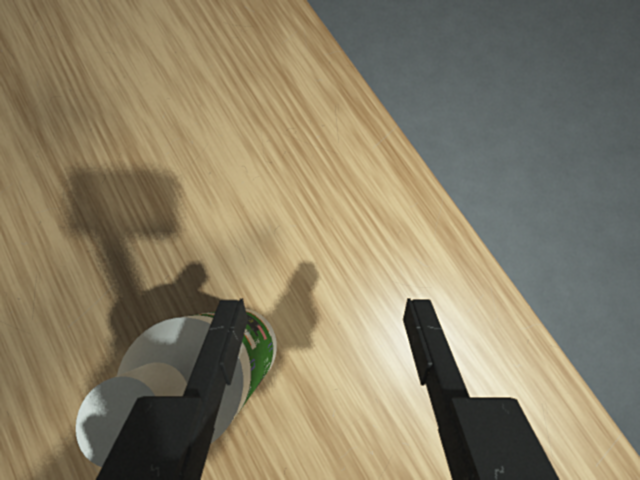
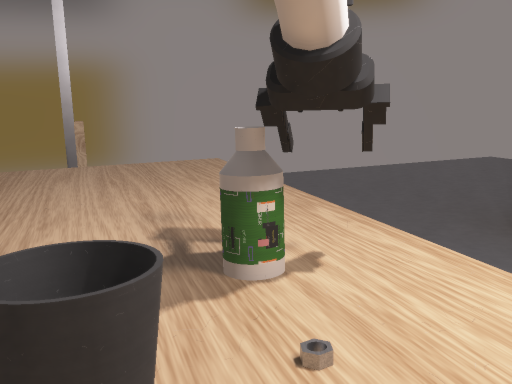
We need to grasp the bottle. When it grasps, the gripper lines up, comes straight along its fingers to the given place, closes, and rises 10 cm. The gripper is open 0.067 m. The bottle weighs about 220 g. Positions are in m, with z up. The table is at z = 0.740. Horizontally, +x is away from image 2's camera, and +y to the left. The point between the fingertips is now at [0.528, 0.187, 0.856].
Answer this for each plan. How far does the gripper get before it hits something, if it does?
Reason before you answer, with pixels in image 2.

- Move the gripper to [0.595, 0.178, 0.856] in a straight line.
Path of the gripper's tip: [327, 147] to [327, 141]
Height above the table: 0.116 m to 0.116 m
Nothing is in the way.
Answer: All the way
